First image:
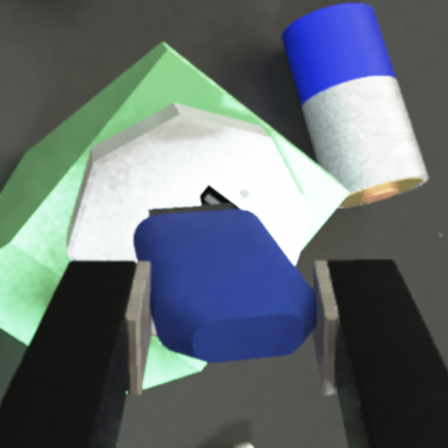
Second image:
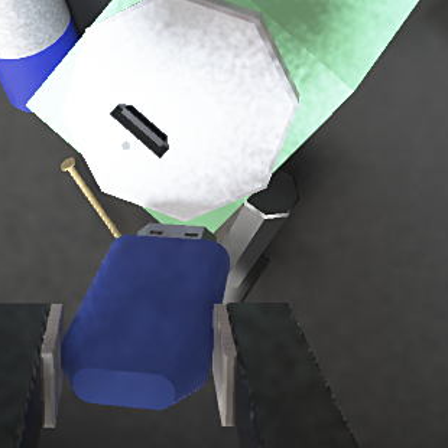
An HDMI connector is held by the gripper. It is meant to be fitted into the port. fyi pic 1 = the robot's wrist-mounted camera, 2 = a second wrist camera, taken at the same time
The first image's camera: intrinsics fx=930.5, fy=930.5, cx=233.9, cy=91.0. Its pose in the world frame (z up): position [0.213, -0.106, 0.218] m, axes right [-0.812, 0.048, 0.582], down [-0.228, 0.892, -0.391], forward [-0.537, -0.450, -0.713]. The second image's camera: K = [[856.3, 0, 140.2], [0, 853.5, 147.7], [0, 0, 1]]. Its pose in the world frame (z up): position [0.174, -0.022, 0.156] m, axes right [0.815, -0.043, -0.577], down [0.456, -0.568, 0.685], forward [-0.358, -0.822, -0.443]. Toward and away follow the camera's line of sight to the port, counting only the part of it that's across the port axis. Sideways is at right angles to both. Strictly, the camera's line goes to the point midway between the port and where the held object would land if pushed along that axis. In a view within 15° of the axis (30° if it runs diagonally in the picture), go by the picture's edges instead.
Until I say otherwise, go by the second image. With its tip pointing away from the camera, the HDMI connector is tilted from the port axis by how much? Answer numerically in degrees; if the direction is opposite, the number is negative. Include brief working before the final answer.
Tip at (177, 235)
30 mm back along its center line: (147, 320)
If it were straight, that would be at (147, 310)
The difference has a component of 8.4 px away from the camera
At about 6.1 px/mm, that's 8.4 / 6.1 = 1.4 mm
Its rear end leans asin(1.4 / 30) = 3° that way, so its tip points toward the camera
=> -3

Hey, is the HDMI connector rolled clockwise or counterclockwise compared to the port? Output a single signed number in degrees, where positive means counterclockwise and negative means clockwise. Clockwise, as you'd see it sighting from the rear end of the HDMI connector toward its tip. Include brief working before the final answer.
Across its tip, its midline runs from (138, 232) to (216, 238)
Matched to the port, that would run from (147, 210) to (206, 260)
So it's rolled about 40° counterclockwise
=> 40

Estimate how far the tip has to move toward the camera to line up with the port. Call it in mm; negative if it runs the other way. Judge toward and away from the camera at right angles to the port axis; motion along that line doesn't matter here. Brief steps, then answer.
The second image: tip at (177, 235), port at (142, 128)
The first image: tip at (189, 218), port at (227, 213)
Let g be the gap along the axis, d the offset away from the second image's camera, and s the offset to the right in the second image
s ≈ 16.0 mm
In the second image it looks 11.7 mm out along the axis: 0.31 g + 0.94 d - 0.14 s = 11.7
In the first image it looks -2.3 mm out along the axis: 0.38 g - 0.55 d - 0.74 s = -2.3
Solving: g = 31.5 mm, d = 4.4 mm
=> 4.4

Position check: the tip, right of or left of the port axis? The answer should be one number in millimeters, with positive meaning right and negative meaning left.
16.0
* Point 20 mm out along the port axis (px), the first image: (247, 250)
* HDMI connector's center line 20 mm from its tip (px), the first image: (209, 259)
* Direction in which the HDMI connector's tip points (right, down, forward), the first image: [-0.19, -0.16, 0.97]
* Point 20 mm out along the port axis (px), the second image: (122, 154)
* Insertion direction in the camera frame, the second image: [0.18, -0.27, 0.94]
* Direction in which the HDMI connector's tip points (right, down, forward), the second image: [0.18, -0.32, 0.93]
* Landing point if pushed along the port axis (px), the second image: (198, 181)
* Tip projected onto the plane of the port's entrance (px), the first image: (166, 163)

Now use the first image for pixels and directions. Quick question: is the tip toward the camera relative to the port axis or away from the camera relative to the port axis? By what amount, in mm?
15.2 mm toward
